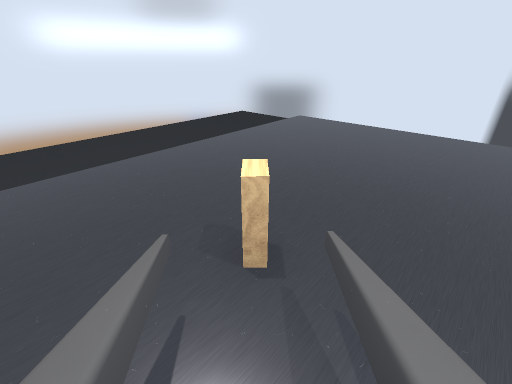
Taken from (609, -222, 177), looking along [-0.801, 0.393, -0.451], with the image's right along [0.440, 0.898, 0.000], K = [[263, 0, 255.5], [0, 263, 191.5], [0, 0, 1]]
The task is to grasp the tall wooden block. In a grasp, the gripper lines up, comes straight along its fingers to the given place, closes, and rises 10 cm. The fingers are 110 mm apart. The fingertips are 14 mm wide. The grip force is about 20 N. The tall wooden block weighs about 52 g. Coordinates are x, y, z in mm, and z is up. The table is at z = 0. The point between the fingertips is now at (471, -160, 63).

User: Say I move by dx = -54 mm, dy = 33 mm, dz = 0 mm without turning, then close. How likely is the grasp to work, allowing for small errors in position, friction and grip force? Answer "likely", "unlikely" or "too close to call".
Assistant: likely

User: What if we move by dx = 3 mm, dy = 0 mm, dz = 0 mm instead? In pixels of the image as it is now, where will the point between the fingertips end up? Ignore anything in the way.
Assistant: (249, 241)

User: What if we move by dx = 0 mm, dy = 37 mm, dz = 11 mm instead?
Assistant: (293, 214)

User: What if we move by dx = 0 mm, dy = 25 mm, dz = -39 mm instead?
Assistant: (276, 270)

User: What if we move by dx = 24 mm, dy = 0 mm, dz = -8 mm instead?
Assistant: (263, 270)
